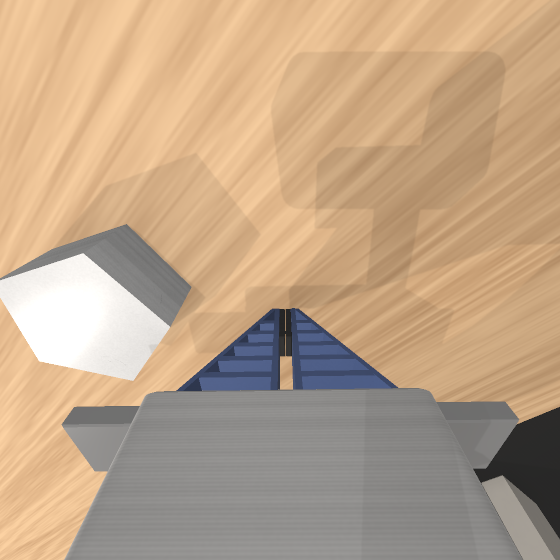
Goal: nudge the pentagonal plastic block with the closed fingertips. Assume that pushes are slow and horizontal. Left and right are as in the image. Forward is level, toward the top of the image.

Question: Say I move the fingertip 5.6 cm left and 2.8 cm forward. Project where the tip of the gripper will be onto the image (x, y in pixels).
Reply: (149, 263)

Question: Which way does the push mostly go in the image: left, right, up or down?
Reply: left

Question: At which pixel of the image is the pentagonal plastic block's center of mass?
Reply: (106, 304)

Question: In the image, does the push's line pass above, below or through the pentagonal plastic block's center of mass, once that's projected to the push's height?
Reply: Above it

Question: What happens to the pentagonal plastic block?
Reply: It slides, and turns counterclockwise by about 30° (seen from above).

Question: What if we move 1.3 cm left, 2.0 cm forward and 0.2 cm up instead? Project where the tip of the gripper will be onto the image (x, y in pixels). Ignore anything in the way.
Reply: (253, 281)

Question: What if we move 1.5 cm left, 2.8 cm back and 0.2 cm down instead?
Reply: (256, 358)
